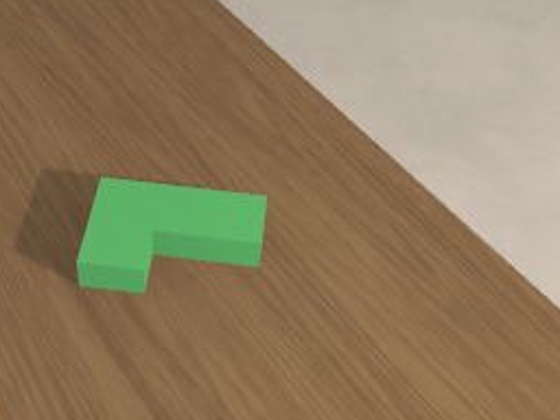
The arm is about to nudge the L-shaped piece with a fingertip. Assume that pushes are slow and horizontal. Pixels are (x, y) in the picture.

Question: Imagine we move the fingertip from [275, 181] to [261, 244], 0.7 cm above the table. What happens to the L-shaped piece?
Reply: It slides, and turns clockwise by about 25° (seen from above).
